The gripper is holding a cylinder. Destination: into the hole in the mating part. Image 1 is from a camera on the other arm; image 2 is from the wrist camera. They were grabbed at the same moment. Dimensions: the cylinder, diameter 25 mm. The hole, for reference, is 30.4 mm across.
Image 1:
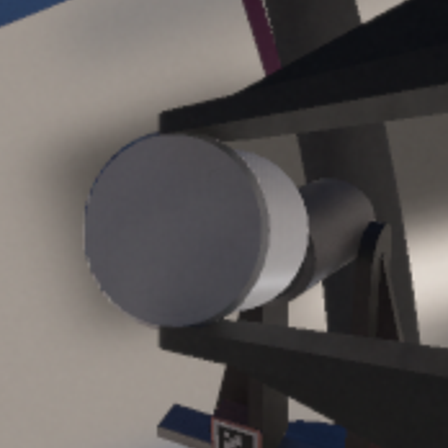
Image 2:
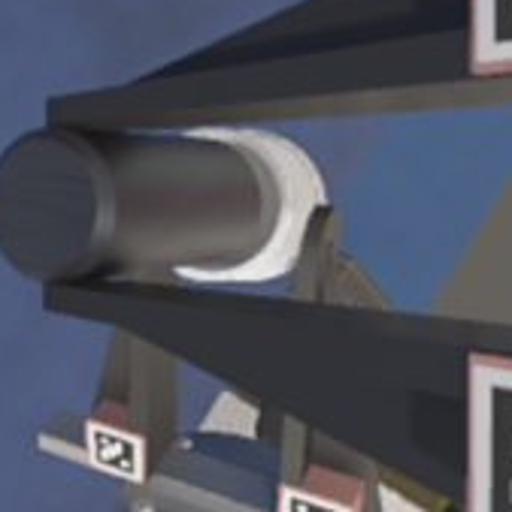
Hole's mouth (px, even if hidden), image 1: [226, 230]
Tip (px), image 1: [260, 257]
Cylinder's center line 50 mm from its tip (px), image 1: [328, 221]
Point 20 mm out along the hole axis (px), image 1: [258, 230]
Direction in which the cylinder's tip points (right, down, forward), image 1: [-0.62, 0.18, -0.76]
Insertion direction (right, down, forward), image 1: [-0.59, 0.00, -0.81]
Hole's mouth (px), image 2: [209, 203]
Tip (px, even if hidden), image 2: [203, 200]
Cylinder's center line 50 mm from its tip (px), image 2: [51, 205]
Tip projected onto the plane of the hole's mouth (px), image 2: [240, 201]
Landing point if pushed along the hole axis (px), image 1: [219, 260]
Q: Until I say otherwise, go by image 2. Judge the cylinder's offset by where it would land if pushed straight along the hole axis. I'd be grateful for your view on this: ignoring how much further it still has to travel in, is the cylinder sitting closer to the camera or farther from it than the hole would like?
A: closer
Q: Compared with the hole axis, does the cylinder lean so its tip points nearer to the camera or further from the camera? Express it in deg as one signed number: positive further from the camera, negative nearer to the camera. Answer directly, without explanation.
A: -11
